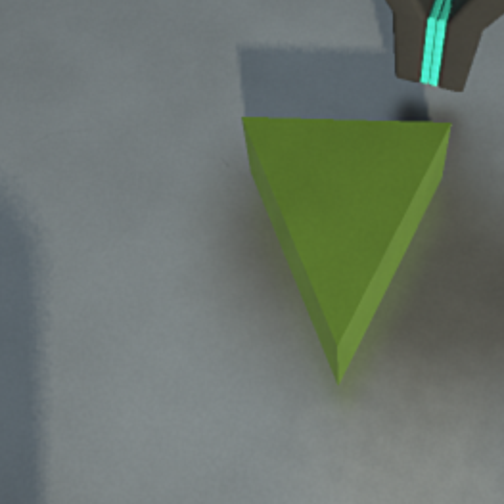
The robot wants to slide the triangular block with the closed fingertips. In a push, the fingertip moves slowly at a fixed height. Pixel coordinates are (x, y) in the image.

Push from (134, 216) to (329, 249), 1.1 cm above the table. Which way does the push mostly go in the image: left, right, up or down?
right

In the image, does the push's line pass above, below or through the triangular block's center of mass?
Below it

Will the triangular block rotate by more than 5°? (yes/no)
yes
